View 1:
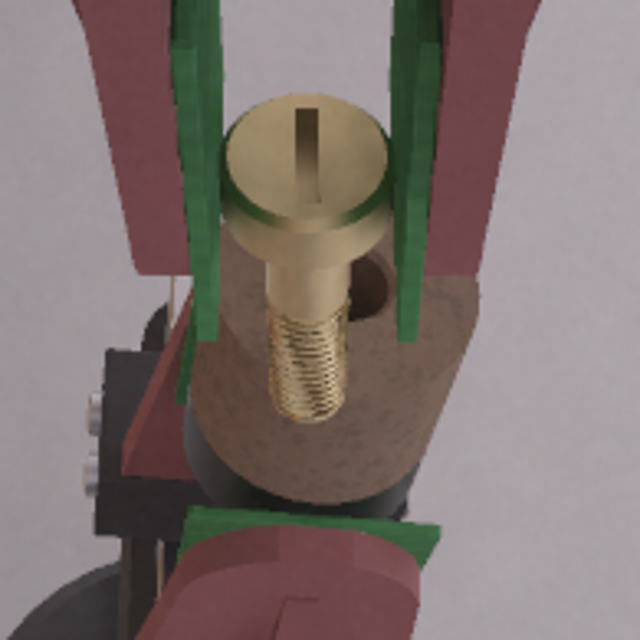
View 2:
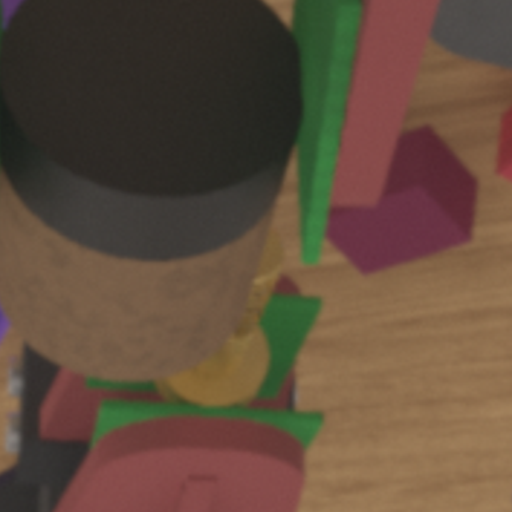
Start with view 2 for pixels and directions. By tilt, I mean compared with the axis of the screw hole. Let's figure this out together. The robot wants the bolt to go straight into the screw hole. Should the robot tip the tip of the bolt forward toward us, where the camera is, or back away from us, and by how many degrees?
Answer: Back away from us, 9 degrees.
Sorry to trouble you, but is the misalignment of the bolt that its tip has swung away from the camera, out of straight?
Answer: No
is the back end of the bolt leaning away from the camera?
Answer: yes
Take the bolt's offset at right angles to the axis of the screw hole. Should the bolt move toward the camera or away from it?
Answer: toward
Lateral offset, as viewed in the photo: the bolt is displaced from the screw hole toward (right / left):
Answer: Right
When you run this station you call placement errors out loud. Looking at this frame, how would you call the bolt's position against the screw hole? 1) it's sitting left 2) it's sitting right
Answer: 2
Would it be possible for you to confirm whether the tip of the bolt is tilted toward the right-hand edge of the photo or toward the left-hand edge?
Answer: It is tilted toward the right-hand edge.
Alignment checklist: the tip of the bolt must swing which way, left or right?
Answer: left
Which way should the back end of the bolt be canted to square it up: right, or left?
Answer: It should be canted right.
